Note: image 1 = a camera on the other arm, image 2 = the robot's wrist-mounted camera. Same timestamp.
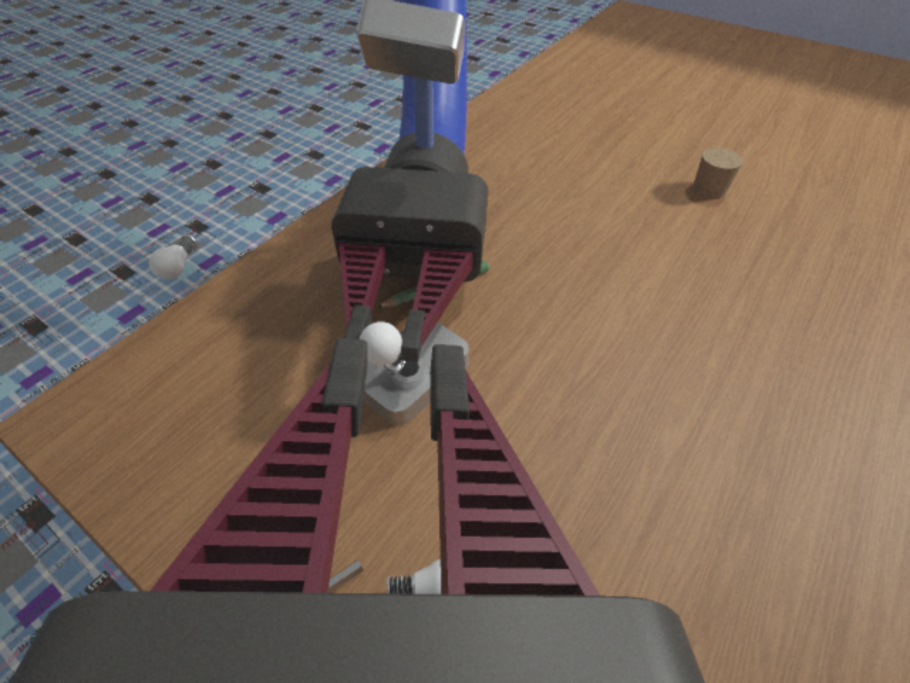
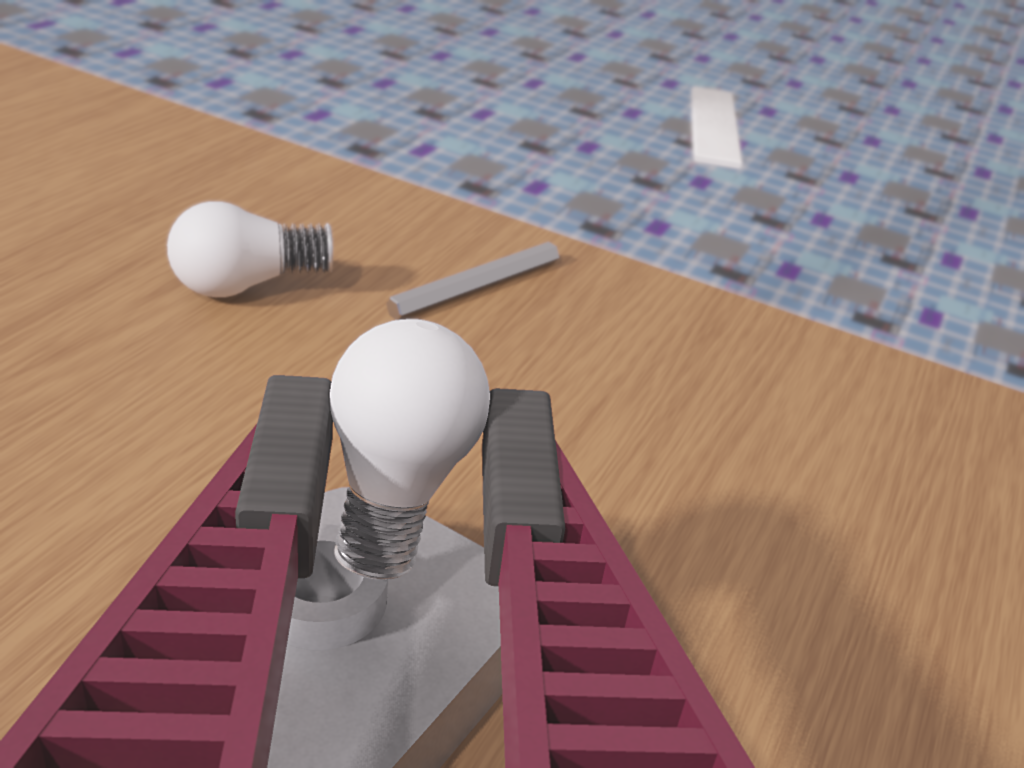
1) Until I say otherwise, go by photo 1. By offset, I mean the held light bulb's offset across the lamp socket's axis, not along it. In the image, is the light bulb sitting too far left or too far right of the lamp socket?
Left

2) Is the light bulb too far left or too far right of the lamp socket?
left

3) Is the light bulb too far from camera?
Yes

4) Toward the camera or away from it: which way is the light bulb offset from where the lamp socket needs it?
Away

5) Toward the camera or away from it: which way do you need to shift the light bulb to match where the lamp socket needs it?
Toward

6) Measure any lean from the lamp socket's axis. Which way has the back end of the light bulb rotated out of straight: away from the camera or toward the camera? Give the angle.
Toward the camera, 11.9°

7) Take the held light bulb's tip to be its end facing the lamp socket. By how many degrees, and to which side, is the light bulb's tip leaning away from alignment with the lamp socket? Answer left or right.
11.9 degrees, right

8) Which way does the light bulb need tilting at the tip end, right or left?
Left
